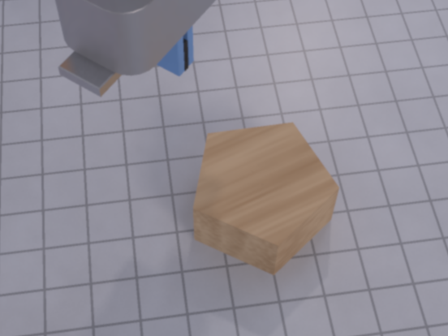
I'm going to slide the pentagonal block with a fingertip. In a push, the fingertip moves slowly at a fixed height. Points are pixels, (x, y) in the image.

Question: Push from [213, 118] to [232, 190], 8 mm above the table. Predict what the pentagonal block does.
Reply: It slides, and turns counterclockwise by about 30° (seen from above).

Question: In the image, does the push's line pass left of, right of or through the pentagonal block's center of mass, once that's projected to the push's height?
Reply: Left of it

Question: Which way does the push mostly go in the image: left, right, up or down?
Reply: down
